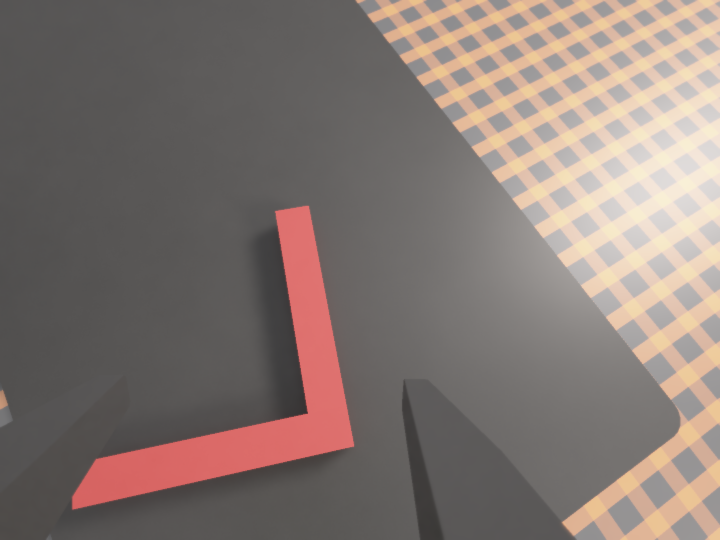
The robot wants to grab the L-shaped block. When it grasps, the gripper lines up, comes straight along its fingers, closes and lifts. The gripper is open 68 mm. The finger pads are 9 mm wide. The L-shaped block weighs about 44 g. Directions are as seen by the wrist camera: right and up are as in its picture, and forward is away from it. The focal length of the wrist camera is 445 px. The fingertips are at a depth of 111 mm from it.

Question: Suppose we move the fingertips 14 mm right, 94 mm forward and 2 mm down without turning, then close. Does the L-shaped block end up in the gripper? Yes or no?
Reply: Yes

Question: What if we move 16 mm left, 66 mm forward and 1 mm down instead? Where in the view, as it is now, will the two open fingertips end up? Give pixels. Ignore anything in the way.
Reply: [175, 347] and [347, 350]

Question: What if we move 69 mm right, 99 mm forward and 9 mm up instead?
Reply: [384, 313] and [527, 316]

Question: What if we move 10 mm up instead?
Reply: [128, 349] and [402, 353]

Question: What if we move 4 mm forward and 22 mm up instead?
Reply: [135, 299] and [401, 304]

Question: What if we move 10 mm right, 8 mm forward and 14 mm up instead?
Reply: [180, 326] and [435, 330]

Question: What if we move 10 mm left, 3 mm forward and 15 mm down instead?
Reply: [96, 445] and [363, 447]

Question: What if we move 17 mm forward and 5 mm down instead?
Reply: [159, 389] and [397, 392]

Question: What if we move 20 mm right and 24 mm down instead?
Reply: [210, 485] and [483, 487]
